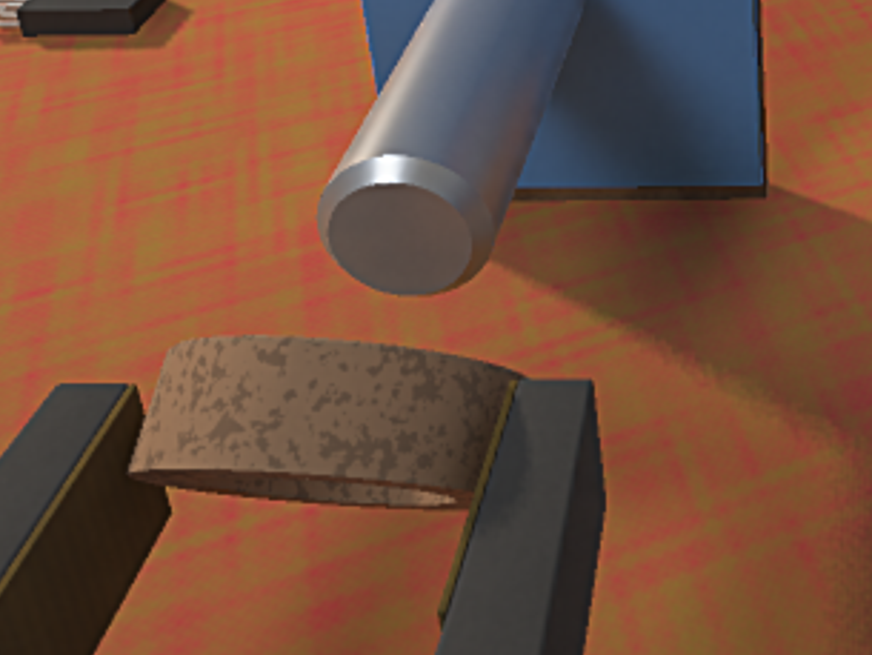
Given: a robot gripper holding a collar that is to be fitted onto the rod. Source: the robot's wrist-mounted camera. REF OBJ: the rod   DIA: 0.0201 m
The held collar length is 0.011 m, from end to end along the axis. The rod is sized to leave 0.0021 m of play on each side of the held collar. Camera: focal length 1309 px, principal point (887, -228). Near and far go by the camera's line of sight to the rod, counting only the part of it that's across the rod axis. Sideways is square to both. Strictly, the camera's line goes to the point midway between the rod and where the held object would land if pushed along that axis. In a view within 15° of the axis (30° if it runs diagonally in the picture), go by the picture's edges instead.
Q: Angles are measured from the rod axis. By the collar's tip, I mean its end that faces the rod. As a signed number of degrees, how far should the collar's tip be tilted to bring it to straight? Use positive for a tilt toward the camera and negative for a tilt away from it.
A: -32.8°
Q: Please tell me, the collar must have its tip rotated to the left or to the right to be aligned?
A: To the right.
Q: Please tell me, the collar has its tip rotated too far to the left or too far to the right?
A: Too far to the left.
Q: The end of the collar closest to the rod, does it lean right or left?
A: It leans left.
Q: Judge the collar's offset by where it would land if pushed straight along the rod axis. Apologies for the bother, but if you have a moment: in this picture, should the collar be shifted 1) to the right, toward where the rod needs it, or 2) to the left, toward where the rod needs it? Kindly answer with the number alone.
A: 2
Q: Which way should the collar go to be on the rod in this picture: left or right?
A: left
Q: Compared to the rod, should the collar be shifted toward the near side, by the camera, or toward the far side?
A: Toward the near side, 3.6 mm.
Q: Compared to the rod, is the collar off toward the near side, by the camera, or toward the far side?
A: Toward the far side, 3.6 mm.
